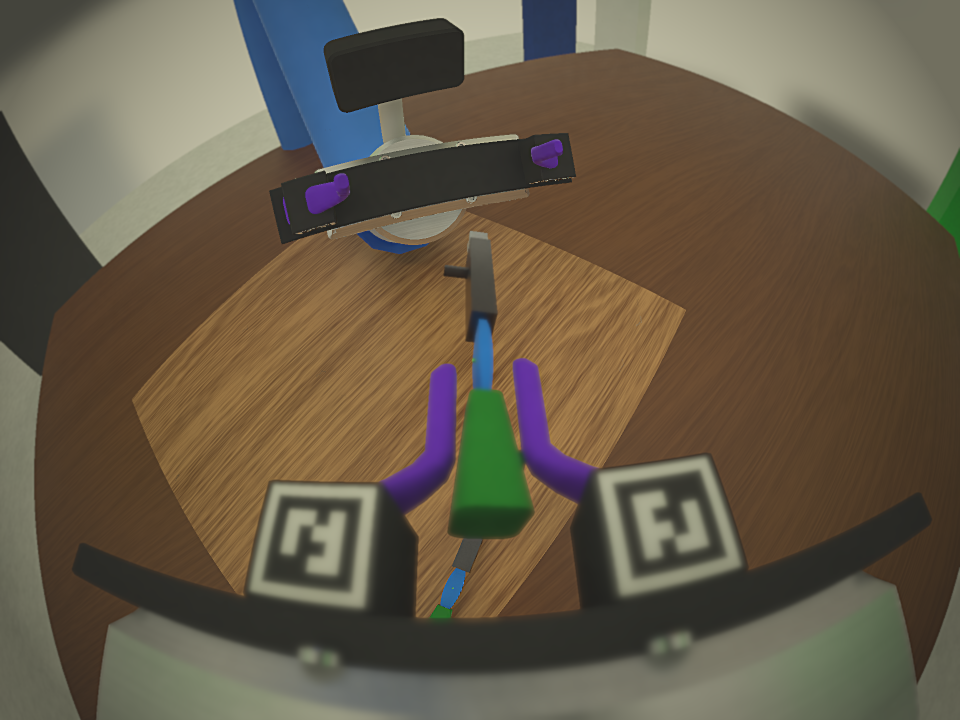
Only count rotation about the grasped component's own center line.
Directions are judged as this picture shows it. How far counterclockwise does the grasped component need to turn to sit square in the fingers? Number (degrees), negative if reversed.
14

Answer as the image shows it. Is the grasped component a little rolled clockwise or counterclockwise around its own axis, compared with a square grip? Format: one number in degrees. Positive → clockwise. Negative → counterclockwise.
14

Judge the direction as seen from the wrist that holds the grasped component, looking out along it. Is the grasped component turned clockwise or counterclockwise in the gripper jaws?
Clockwise
